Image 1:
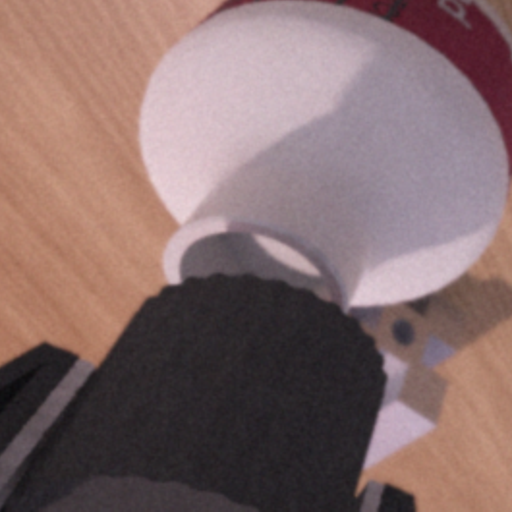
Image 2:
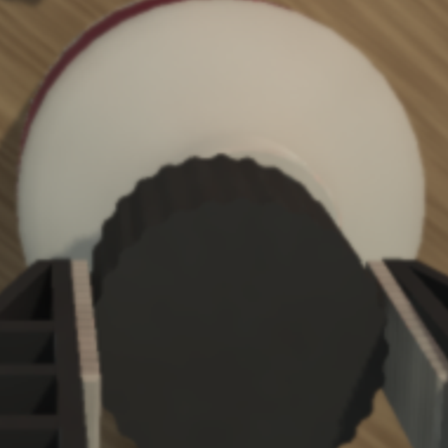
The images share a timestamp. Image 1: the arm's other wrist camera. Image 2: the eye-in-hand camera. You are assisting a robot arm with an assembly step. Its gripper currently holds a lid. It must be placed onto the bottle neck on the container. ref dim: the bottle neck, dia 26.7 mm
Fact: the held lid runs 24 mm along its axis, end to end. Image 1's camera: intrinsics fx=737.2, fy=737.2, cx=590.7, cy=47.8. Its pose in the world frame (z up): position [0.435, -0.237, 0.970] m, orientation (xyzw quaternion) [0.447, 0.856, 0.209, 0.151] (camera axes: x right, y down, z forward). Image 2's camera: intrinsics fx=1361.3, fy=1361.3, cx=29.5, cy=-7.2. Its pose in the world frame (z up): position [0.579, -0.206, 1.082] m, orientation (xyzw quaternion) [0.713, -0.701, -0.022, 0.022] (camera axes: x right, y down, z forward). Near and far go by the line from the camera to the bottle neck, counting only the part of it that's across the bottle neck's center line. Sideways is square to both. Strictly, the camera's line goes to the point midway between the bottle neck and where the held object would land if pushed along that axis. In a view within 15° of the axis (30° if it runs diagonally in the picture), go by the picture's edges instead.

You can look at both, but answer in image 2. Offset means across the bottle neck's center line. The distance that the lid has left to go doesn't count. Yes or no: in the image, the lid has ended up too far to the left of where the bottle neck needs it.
Yes
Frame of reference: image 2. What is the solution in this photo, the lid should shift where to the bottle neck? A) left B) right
B
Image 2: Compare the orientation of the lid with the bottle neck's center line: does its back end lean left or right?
Left
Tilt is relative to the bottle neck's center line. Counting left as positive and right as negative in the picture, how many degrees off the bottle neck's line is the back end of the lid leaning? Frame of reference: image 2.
3.0°
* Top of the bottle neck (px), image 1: (254, 288)
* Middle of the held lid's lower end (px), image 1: (260, 363)
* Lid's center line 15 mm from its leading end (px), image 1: (206, 478)
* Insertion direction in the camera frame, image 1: [0.07, -0.49, 0.87]
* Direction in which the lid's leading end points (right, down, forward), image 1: [0.02, -0.50, 0.87]
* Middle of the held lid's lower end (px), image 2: (218, 281)
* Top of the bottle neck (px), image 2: (248, 243)
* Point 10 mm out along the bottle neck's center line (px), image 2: (260, 262)
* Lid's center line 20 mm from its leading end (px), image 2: (234, 333)
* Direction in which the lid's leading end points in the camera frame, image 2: [0.05, -0.09, 1.00]
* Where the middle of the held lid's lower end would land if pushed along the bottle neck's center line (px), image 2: (207, 259)
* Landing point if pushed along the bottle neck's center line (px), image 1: (296, 296)
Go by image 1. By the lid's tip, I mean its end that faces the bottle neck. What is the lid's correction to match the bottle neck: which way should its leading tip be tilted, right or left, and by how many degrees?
Right, 2.7 degrees
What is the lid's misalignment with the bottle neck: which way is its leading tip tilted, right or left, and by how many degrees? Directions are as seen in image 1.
Left, 2.7 degrees
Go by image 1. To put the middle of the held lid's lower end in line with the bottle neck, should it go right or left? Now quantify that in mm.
Left, 5.6 mm
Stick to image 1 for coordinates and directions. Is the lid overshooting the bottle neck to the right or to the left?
right
